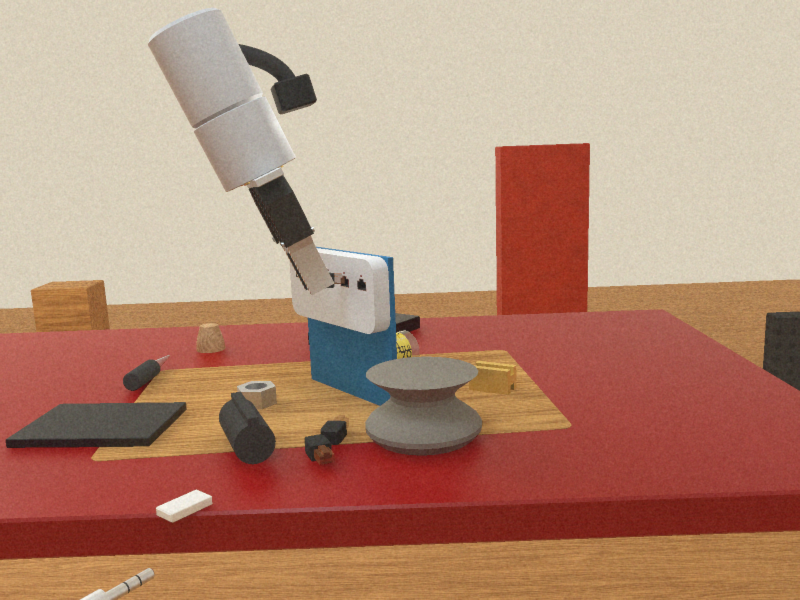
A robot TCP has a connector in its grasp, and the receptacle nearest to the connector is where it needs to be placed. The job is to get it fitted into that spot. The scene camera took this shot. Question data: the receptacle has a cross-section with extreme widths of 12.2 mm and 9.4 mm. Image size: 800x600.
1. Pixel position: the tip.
(339, 279)

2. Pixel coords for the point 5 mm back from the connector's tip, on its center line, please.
(335, 279)

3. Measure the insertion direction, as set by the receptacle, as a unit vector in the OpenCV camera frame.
[0.78, -0.16, 0.61]

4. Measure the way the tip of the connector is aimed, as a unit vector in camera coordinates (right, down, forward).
[0.61, -0.06, 0.79]

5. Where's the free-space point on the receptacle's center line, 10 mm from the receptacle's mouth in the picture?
(335, 284)

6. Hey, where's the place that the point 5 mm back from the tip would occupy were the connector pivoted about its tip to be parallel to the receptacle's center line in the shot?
(334, 280)

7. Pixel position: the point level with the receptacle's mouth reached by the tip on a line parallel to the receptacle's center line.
(344, 278)

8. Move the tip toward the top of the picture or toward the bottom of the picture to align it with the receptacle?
Down

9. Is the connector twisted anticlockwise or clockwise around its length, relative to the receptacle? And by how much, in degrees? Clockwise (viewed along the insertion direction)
Unclear from this view: somewhere between 3 degrees clockwise and 30 degrees anticlockwise. A closer look or another angle would help.

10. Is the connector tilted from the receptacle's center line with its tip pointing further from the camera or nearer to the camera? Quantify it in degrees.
15 degrees further

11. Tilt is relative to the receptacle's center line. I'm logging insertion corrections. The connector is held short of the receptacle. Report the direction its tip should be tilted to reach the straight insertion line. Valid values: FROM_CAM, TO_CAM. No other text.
TO_CAM
